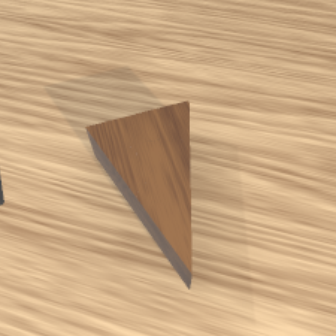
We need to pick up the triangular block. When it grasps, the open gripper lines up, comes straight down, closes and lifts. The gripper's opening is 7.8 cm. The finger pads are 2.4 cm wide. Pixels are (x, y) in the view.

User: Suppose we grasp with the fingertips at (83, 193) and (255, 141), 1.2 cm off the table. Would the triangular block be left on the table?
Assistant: No.
